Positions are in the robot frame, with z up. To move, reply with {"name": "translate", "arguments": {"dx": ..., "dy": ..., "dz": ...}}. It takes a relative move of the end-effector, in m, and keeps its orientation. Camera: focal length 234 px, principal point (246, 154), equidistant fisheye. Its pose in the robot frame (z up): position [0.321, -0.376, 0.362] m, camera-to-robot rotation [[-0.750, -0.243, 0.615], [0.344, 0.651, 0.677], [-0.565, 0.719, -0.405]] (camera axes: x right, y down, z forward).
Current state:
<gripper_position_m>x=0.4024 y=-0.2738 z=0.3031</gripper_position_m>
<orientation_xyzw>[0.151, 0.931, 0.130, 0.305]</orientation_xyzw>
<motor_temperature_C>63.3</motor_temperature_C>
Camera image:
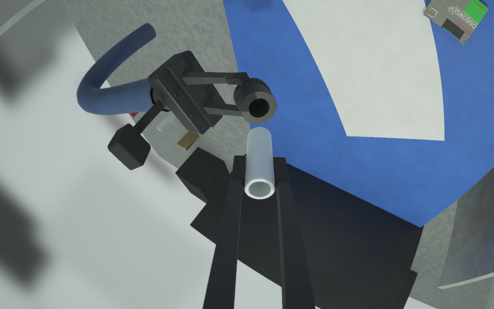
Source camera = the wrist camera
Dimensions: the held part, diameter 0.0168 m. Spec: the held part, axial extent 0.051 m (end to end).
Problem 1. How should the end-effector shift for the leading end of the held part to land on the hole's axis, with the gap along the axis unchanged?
{"name": "translate", "arguments": {"dx": -0.0058, "dy": -0.0055, "dz": -0.0077}}

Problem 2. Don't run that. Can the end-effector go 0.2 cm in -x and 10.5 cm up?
{"name": "translate", "arguments": {"dx": -0.0020, "dy": 0.0000, "dz": 0.1050}}

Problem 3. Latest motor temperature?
63.3 C
